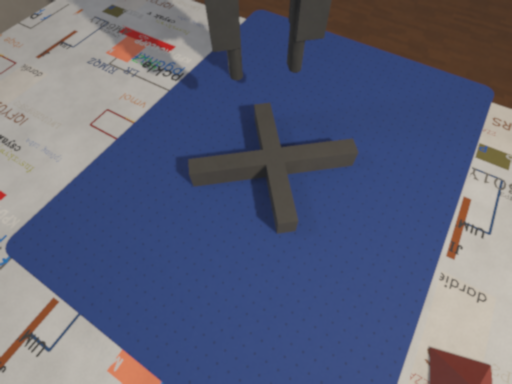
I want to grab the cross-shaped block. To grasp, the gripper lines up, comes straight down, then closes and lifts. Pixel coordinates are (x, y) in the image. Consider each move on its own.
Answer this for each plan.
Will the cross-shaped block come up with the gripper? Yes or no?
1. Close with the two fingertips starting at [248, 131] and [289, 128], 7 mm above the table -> Yes
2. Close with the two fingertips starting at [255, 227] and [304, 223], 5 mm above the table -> Yes
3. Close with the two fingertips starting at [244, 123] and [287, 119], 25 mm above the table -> No
